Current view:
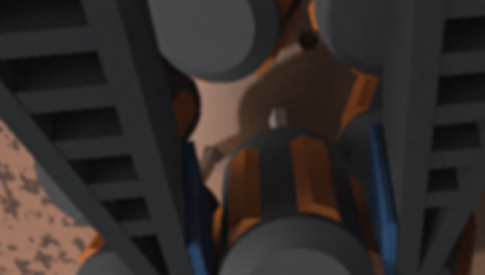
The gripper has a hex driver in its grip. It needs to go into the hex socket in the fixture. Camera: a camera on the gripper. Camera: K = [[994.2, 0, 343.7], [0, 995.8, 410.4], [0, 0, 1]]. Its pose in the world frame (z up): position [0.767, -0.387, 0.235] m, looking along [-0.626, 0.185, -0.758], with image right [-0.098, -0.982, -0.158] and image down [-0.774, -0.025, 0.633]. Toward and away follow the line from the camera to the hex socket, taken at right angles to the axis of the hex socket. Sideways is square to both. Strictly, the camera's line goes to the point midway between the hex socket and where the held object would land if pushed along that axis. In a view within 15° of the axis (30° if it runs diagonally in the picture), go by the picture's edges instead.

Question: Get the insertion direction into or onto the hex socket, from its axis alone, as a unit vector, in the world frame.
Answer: [0.00, 0.00, -1.00]

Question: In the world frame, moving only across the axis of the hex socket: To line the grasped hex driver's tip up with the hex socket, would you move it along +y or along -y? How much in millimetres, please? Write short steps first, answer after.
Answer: Move right ≈ -2.2 mm, along [-0.56, -0.83, 0.00]
Move farther from the camera ≈ 0.7 mm, along [-0.83, 0.56, 0.00]
y: -2.2 × -0.83 + 0.7 × 0.56 = 2.2 mm
So: 2.2 mm +y

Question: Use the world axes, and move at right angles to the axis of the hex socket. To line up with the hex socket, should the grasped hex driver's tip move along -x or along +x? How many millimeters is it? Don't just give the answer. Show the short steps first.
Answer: Move right ≈ -2.2 mm, along [-0.56, -0.83, 0.00]
Move farther from the camera ≈ 0.7 mm, along [-0.83, 0.56, 0.00]
x: -2.2 × -0.56 + 0.7 × -0.83 = 0.7 mm
So: 0.7 mm +x

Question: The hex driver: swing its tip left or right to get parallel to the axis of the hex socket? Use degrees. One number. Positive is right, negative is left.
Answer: +10

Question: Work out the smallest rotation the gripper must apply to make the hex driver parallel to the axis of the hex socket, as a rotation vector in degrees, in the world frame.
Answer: [-14, -3, 0]

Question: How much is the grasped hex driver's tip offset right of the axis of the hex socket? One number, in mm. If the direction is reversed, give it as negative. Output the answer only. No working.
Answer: +2.2

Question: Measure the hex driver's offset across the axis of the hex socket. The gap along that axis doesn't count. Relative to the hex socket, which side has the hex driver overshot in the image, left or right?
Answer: Right

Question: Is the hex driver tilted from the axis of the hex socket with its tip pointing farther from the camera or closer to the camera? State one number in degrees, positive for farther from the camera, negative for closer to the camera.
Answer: +11

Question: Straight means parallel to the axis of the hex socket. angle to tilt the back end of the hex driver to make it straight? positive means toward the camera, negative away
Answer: -11°
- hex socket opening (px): (308, 41)
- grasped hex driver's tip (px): (280, 117)
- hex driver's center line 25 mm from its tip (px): (285, 166)
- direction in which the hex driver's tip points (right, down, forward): [-0.09, -0.57, 0.81]
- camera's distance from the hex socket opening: 23.6 cm
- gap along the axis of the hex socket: 40.3 mm
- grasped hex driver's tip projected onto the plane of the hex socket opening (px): (317, 43)
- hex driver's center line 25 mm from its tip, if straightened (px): (250, 177)
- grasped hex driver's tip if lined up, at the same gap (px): (268, 115)
